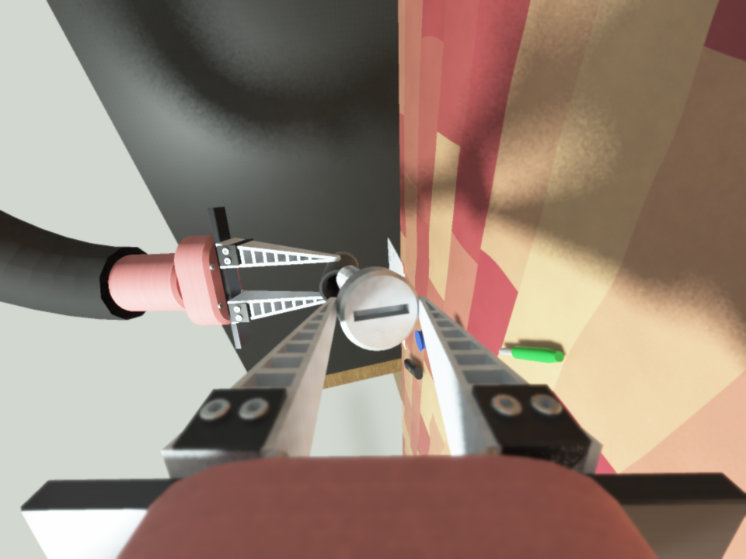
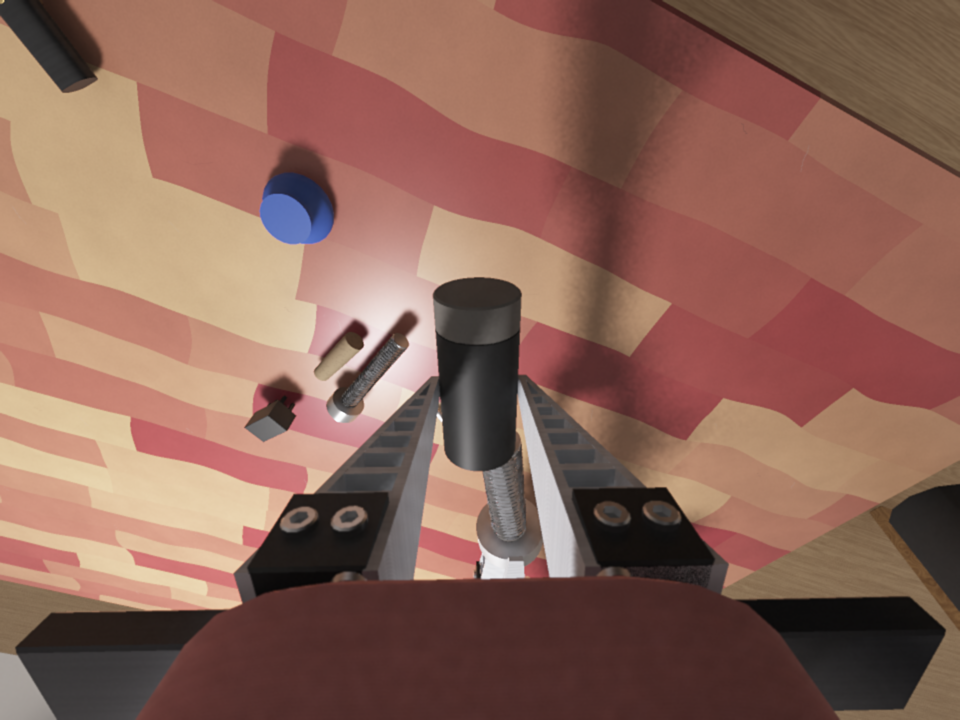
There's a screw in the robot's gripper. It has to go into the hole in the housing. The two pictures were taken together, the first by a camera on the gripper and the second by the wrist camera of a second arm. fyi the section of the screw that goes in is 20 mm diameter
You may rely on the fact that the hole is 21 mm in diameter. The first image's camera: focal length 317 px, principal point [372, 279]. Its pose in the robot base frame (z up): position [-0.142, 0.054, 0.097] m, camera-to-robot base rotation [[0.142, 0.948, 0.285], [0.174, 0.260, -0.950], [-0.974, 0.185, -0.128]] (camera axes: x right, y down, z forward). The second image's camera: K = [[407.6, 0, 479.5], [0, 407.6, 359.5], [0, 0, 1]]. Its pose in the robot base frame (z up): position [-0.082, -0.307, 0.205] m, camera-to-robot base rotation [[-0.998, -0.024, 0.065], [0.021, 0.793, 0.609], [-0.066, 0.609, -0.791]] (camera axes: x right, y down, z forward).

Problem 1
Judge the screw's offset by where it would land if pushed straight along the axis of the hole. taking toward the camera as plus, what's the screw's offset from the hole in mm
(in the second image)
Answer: -9.5 mm
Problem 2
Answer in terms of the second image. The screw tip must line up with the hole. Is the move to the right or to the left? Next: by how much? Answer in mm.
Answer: Left, 8.4 mm
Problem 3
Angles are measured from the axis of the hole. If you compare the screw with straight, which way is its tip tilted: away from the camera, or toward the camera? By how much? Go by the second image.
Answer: Toward the camera, 11 degrees
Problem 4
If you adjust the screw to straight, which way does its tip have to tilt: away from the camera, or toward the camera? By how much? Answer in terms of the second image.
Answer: Away from the camera, 11 degrees
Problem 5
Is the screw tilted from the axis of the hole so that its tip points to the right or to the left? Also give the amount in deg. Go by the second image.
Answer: Left, 5 deg
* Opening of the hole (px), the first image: [338, 288]
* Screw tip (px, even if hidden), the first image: [349, 278]
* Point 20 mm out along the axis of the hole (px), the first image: [336, 297]
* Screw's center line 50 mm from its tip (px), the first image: [363, 292]
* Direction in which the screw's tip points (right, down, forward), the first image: [-0.23, -0.17, 0.96]
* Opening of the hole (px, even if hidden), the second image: [479, 445]
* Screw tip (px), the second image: [499, 441]
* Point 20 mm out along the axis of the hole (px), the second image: [480, 480]
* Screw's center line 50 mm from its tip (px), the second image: [506, 500]
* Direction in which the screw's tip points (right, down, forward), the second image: [-0.10, -0.75, -0.66]
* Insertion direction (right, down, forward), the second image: [-0.01, -0.87, -0.50]
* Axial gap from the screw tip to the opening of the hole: 5.8 mm
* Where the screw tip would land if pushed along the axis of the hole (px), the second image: [499, 431]
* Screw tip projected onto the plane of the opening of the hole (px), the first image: [349, 276]
